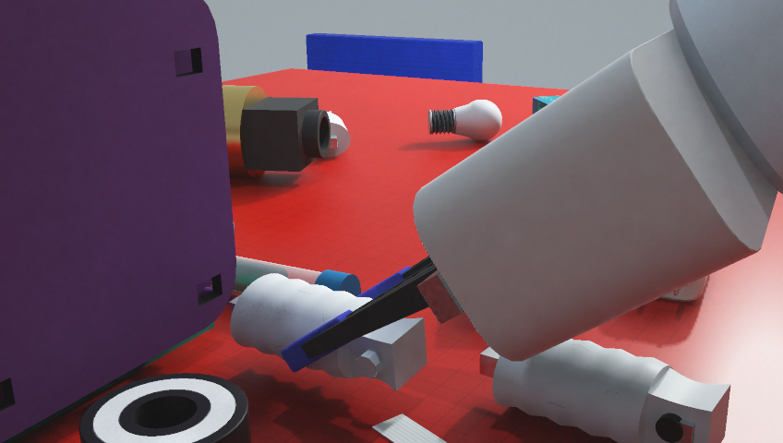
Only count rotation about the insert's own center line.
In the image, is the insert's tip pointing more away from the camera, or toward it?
Away
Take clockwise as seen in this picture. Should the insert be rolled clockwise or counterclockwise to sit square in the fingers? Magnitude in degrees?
Clockwise, 6.1°
